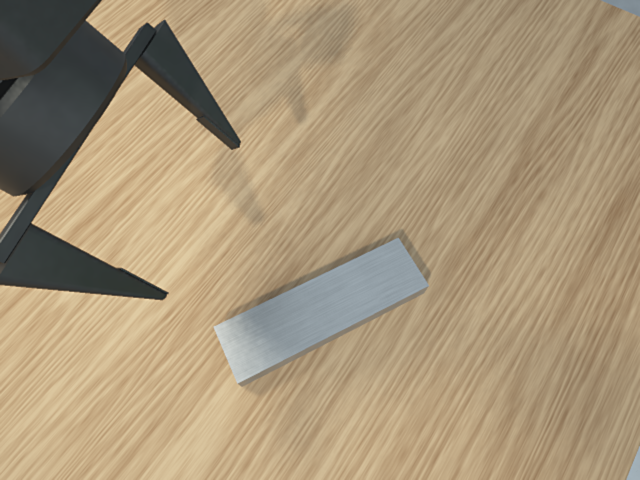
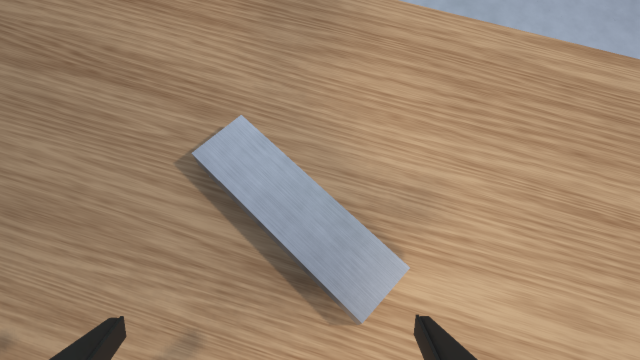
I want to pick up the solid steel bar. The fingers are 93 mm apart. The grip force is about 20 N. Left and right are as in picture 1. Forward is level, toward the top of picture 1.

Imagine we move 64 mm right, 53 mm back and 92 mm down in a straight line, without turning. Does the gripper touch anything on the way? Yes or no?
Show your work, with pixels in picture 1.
Path of the gripper's tip: (203, 215) to (320, 346)
Height above the table: 103 mm to 11 mm
After 112 mm, a finger hits the solid steel bar at (328, 273).
Answer: Yes
